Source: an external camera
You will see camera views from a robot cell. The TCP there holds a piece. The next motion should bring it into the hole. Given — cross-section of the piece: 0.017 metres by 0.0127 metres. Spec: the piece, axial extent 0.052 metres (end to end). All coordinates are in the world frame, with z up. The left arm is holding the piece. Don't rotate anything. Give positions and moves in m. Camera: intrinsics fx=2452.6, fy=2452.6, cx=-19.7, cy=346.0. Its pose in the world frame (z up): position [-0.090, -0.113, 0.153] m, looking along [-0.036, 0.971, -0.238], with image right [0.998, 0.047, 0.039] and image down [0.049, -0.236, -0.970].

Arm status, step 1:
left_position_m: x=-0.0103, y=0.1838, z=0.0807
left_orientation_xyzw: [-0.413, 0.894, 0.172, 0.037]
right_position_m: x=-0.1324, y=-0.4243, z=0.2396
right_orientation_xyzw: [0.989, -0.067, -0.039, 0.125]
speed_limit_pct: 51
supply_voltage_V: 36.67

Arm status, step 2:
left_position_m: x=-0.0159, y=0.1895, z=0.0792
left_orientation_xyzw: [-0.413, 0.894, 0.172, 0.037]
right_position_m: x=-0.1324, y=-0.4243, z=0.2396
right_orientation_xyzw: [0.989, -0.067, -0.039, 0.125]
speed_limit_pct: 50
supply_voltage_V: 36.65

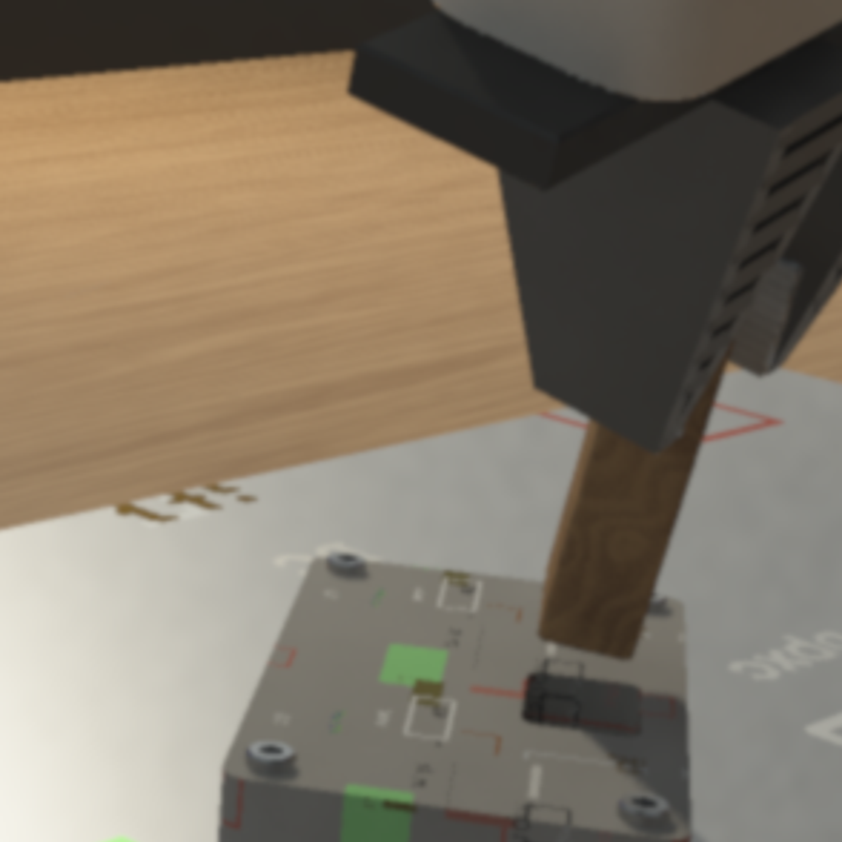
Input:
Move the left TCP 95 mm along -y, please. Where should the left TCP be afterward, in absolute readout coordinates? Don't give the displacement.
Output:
x=-0.0159, y=0.0945, z=0.0792
